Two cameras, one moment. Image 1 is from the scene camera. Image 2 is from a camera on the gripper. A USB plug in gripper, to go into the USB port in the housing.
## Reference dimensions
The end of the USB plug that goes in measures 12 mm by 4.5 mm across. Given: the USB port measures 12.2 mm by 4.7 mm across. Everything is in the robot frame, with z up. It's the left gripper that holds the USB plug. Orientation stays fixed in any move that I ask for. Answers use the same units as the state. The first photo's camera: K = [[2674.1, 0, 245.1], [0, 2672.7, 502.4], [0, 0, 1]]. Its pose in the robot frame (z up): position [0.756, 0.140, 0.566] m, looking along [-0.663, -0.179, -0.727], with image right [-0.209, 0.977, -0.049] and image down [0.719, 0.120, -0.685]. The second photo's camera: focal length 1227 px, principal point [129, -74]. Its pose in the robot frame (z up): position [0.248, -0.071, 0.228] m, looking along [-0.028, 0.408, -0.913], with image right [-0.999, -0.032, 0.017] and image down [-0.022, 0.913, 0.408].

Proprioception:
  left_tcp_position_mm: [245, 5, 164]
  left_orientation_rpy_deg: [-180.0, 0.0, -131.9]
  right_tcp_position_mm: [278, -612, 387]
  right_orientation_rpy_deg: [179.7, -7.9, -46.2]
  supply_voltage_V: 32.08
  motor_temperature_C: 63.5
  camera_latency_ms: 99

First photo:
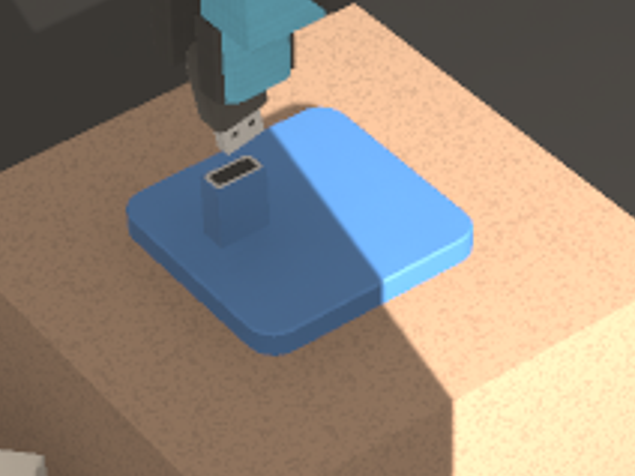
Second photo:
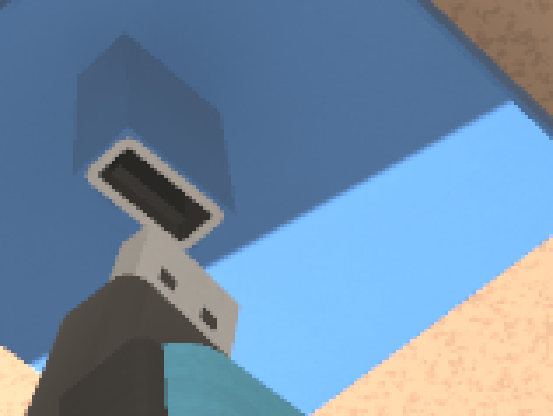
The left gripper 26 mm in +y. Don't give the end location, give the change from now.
[0, 26, 0]
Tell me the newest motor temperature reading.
63.5 C
